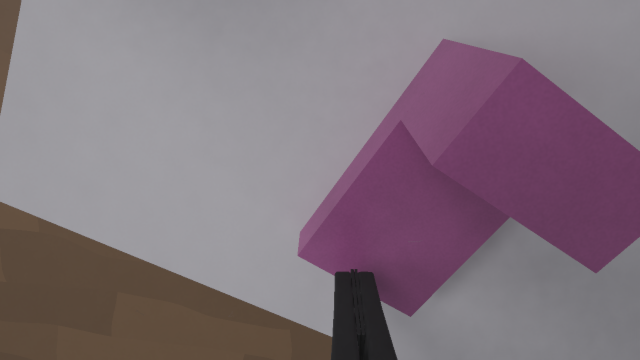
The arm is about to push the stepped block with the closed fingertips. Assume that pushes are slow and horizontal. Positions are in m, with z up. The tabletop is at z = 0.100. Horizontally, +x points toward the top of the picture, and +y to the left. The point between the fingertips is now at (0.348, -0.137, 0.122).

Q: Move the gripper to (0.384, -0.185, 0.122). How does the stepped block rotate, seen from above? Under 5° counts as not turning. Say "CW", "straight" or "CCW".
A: CCW

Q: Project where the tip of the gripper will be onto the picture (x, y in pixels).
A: (529, 185)

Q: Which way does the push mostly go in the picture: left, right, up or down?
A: right

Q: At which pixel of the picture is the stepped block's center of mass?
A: (459, 177)
